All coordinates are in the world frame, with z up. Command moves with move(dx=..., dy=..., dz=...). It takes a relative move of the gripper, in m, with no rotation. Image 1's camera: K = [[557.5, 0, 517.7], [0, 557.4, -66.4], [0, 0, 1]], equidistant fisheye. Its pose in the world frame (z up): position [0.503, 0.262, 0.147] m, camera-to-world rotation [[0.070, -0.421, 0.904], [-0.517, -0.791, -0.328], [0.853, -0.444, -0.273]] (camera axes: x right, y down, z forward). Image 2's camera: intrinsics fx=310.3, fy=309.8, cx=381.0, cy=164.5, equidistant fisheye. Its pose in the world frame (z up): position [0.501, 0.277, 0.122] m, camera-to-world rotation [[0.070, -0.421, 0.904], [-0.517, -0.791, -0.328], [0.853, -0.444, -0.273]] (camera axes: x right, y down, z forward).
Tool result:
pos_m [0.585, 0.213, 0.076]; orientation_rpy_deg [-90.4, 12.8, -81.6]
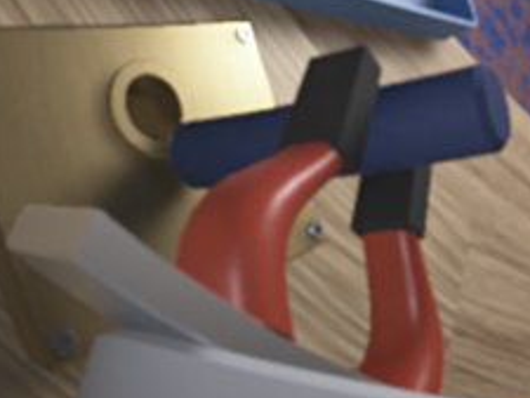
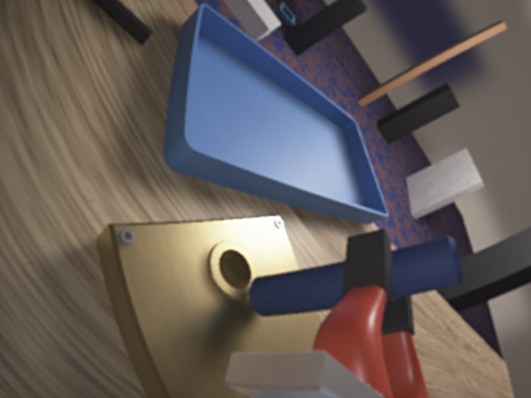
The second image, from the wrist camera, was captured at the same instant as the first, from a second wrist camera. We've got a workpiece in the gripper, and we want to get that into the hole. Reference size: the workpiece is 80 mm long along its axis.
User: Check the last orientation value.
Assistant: [-90.4, 12.8, -81.6]

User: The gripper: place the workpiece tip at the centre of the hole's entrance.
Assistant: move(dx=0.004, dy=0.014, dz=-0.002)

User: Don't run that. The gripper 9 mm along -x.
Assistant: move(dx=-0.009, dy=0.000, dz=0.000)
